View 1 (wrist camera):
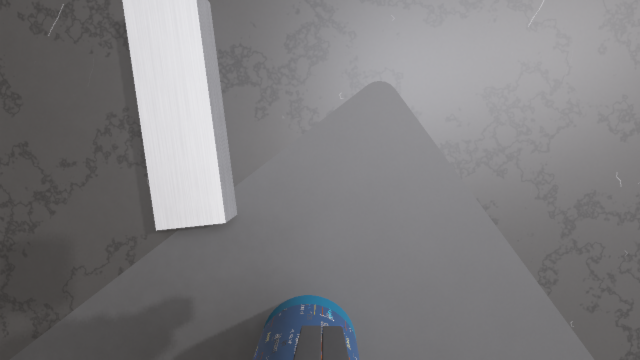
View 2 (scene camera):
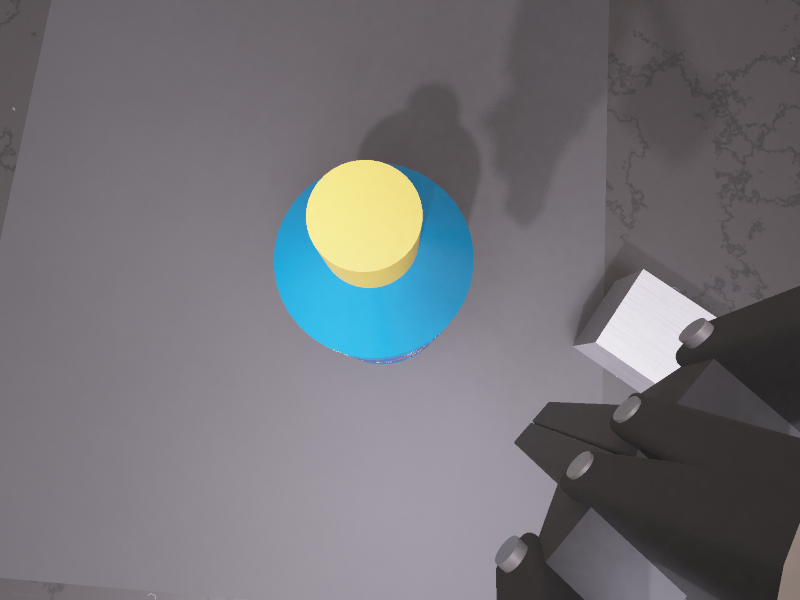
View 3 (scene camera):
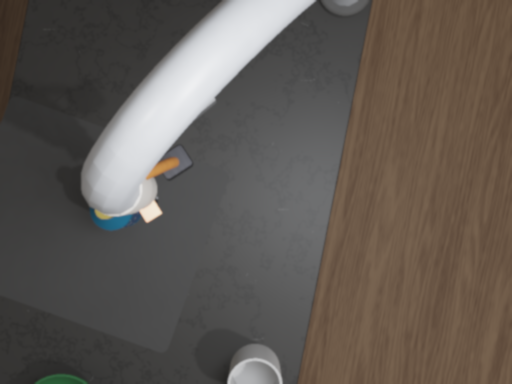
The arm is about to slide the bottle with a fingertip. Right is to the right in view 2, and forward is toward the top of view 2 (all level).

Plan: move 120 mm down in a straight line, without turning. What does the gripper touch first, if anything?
Nothing
